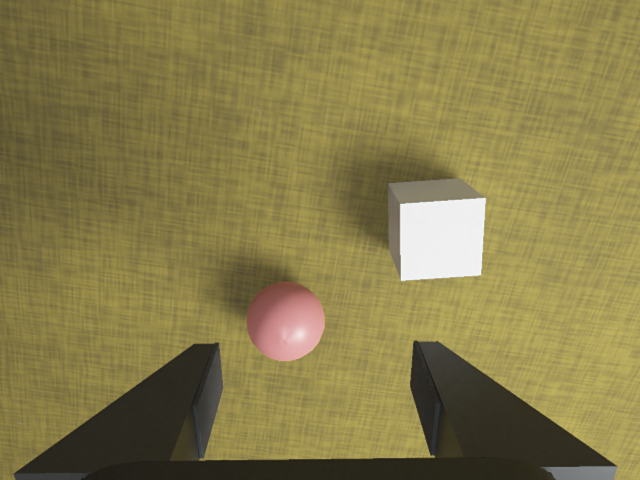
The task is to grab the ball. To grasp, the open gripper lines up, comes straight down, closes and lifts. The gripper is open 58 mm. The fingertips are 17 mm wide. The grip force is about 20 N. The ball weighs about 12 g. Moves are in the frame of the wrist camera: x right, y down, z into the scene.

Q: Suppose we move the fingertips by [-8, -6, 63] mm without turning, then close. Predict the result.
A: It's held firmly, and lifts cleanly.

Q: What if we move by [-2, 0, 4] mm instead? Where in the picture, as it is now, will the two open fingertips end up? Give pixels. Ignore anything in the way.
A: [219, 361] and [403, 359]

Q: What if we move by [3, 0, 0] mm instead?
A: [232, 365] and [422, 363]

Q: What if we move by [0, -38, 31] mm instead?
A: [239, 240] and [394, 239]

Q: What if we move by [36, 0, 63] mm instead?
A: [333, 326] and [464, 325]

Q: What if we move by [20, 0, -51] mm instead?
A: [268, 437] and [567, 434]

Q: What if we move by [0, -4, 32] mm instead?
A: [241, 331] and [395, 330]

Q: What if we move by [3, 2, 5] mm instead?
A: [234, 367] and [417, 365]
